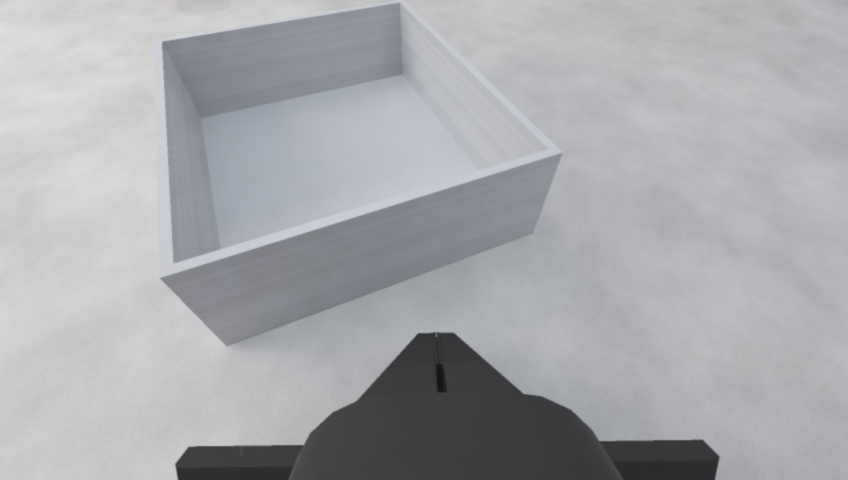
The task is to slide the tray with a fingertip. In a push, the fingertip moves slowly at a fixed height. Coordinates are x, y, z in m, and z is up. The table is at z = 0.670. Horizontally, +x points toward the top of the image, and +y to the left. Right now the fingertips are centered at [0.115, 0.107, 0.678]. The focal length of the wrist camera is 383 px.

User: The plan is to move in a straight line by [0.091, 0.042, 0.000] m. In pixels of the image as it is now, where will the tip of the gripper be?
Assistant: [353, 186]

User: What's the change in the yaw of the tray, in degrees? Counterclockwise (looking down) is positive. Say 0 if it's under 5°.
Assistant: 0
